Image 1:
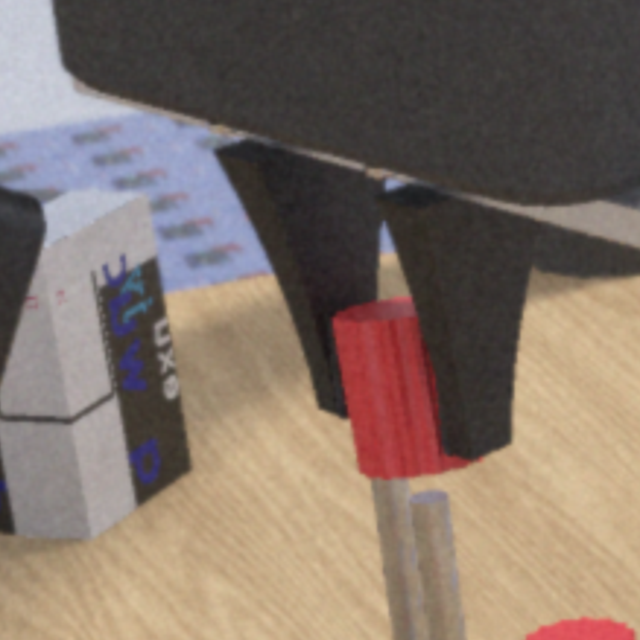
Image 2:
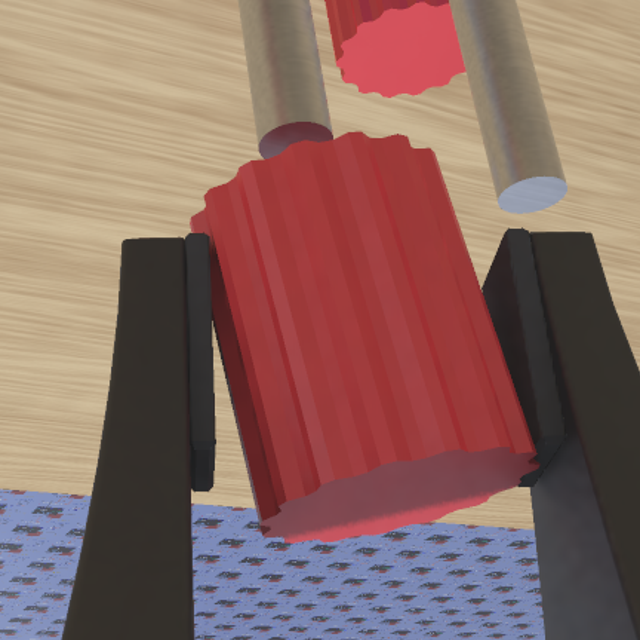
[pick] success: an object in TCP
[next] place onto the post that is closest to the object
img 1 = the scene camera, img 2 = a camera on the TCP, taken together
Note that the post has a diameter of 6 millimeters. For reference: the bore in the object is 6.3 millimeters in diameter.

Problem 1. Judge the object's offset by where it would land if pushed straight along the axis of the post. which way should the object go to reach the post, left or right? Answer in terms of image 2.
left
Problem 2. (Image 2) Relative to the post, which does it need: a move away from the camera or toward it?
toward
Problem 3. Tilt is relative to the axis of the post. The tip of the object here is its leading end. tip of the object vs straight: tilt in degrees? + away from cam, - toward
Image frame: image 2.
-4°
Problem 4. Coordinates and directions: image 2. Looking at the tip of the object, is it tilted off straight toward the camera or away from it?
Toward
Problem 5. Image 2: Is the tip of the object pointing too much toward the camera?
Yes
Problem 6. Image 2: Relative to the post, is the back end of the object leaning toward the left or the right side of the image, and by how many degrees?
Toward the right side, 6 degrees
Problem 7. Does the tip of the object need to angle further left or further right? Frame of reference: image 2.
Further right
